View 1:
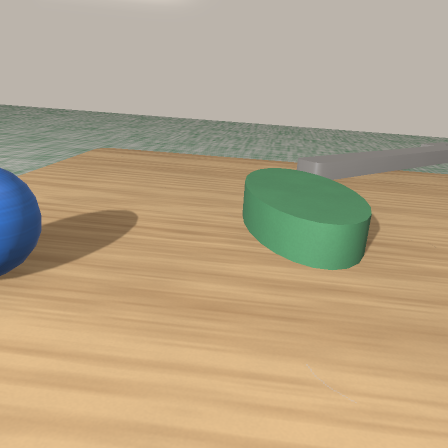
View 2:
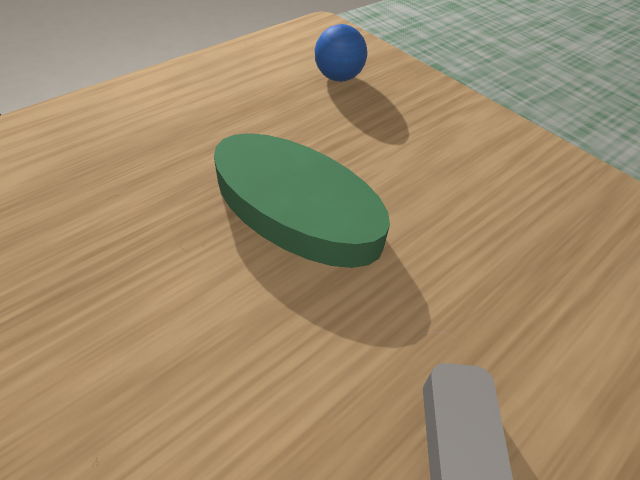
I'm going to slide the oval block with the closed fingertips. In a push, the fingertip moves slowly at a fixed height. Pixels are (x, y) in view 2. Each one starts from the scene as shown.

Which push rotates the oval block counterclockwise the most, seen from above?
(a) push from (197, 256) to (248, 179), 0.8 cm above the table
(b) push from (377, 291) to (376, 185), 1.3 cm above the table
(b)
